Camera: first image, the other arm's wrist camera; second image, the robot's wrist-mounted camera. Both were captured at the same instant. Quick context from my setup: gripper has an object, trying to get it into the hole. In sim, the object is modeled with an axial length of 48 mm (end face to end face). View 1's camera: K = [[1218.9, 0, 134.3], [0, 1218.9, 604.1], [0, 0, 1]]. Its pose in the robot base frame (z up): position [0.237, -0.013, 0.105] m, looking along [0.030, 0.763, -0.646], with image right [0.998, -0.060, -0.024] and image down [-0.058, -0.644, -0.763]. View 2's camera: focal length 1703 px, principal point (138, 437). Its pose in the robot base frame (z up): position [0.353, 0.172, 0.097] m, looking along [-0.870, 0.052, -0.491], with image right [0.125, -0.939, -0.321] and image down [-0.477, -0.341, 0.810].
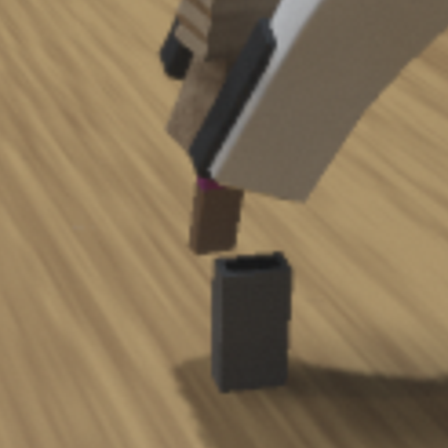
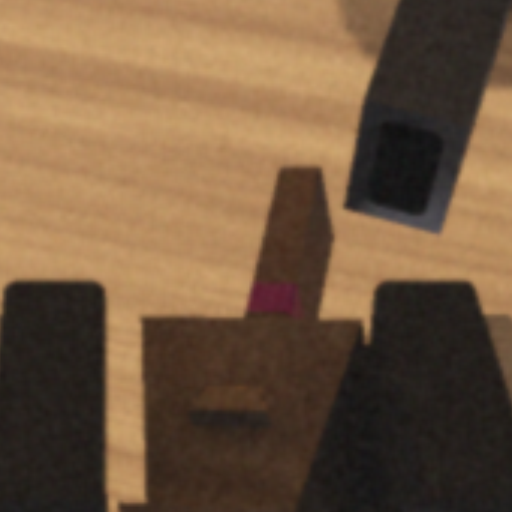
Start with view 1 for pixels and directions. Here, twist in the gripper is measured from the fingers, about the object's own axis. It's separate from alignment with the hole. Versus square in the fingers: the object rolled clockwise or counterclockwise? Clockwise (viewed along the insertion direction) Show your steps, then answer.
Across its leading end, its midline runs from (191, 252) to (231, 245)
Square in the fingers, that would run from (189, 249) to (233, 247)
So it's rolled about 13° counterclockwise
Final answer: counterclockwise
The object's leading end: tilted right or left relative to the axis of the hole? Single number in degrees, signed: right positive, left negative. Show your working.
Leading end at (211, 248)
30 mm back along its center line: (237, 59)
If it were straight, that would be at (214, 52)
The difference has a component of 23.2 px right
At about 6.93 px/mm, that's 23.2 / 6.93 = 3.3 mm
Its back end leans asin(3.3 / 30) = 6° that way, so its leading end points left
Final answer: -6
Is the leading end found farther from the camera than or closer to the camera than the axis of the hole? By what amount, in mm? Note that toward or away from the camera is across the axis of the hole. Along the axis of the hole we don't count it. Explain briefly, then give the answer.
View 1: leading end at (211, 248), hole at (252, 264)
View 2: leading end at (307, 201), hole at (403, 169)
Let g be the gap along the axis, d the offset away from view 1's camera, and s the offset to the right in view 1
s ≈ -6.6 mm
In view 1 it looks 2.3 mm out along the axis: 0.91 g + 0.42 d + 0.01 s = 2.3
In view 2 it looks -5.6 mm across the axis (right is positive): -0.98 d + 0.18 s = -5.6
Solving: g = 0.5 mm, d = 4.5 mm
Final answer: farther, 4.5 mm
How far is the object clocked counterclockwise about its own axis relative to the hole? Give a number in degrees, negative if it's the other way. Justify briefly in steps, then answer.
Across its leading end, its midline runs from (191, 252) to (231, 245)
Matched to the hole, that would run from (189, 249) to (233, 248)
So it's rolled about 15° counterclockwise
Final answer: +15
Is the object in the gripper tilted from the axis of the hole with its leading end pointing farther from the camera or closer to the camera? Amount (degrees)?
farther, 5 deg
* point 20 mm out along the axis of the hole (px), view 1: (257, 136)
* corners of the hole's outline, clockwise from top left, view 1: (223, 261), (275, 256), (281, 266), (229, 272)
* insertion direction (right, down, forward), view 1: [0.02, 0.76, 0.65]
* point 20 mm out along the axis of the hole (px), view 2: (323, 406)
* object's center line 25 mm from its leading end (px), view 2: (246, 486)
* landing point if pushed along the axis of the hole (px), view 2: (309, 196)
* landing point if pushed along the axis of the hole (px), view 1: (211, 251)
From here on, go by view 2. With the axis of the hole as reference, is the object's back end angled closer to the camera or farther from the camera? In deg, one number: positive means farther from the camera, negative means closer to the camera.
-6
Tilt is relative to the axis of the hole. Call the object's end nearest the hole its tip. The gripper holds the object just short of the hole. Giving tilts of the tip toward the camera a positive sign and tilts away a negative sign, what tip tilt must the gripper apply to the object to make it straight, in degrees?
+6°
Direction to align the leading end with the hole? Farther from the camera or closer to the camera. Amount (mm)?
closer, 5.9 mm
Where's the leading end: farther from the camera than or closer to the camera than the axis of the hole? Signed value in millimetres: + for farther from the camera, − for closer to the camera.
+5.9
